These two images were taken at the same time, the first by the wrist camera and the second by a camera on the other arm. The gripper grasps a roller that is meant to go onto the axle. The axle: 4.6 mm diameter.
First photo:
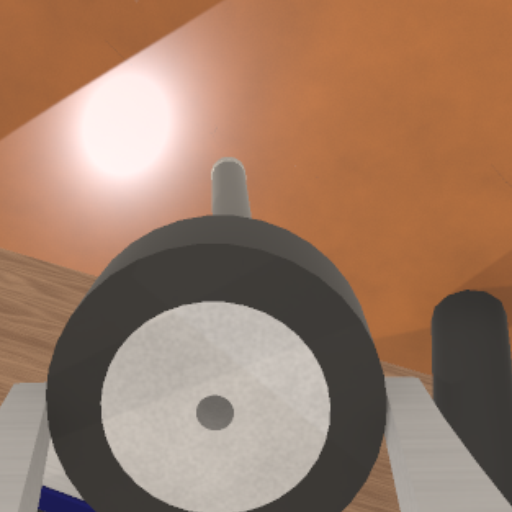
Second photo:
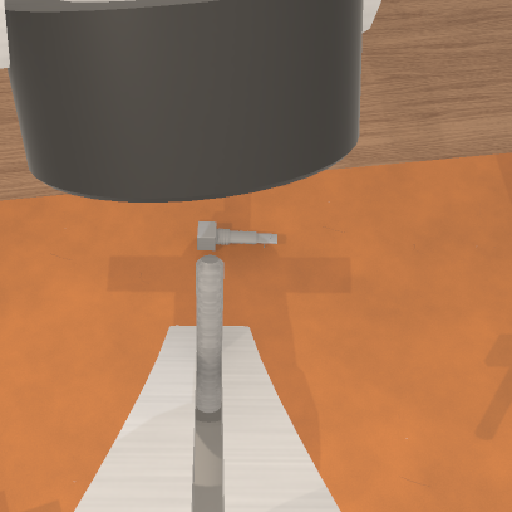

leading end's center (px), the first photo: [221, 362]
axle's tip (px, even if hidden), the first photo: [239, 312]
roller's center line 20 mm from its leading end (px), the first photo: [215, 410]
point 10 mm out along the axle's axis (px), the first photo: [241, 333]
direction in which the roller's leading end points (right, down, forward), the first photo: [0.05, -0.37, 0.93]
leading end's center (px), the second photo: [193, 146]
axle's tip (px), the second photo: [210, 259]
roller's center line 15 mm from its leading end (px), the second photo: [182, 34]
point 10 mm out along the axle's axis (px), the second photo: [210, 201]
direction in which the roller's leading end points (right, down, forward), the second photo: [0.08, 0.86, 0.51]
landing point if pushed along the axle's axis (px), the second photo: [193, 265]
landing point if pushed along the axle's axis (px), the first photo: [220, 318]
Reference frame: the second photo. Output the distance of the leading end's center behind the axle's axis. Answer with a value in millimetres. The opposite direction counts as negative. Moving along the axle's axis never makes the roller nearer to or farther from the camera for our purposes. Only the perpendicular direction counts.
-2
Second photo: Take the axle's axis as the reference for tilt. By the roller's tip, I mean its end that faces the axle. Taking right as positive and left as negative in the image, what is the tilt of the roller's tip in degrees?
5°
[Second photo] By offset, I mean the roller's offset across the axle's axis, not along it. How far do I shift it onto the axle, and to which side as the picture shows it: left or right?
3 mm to the right
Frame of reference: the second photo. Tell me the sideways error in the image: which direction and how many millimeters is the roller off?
Left, 3 mm
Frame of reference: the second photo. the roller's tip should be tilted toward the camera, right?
no
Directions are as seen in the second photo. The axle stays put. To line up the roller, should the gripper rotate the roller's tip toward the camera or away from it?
Rotate the tip 3° away from the camera.
